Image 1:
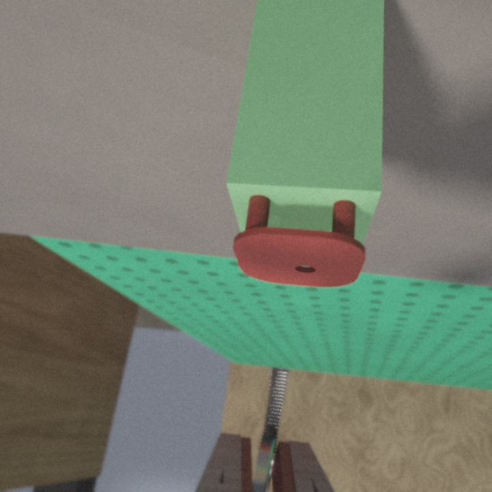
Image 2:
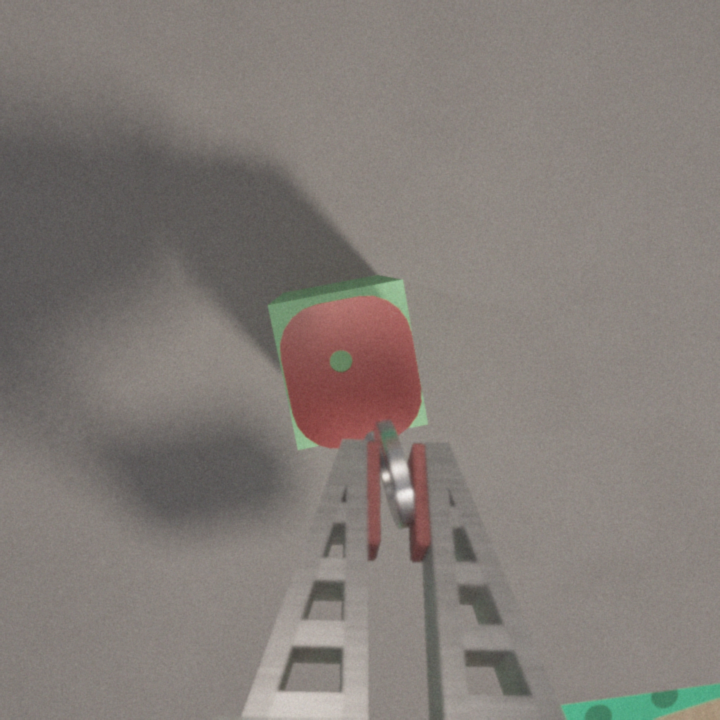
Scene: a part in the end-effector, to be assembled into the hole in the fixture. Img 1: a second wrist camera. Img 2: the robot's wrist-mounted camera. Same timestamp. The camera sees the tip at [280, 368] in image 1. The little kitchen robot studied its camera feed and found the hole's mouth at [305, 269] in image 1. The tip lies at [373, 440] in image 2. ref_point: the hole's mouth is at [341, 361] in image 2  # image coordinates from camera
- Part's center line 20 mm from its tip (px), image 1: [263, 478]
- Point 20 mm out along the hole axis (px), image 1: [298, 350]
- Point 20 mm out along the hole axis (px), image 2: [344, 377]
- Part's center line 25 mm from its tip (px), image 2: [397, 481]
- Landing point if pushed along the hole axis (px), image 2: [364, 409]
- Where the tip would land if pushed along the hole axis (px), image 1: [291, 250]
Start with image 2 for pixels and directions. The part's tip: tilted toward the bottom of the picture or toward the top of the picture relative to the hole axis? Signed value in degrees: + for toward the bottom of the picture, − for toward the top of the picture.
2
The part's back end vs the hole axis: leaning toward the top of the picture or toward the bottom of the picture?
Up
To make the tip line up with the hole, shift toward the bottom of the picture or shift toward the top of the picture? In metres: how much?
Up, 0.0111 m
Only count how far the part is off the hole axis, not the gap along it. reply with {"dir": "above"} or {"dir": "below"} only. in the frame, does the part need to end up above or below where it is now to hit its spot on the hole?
{"dir": "above"}
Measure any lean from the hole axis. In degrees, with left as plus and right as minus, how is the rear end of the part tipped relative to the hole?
-3°
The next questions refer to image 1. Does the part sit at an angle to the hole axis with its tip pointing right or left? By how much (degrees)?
Right, 4°
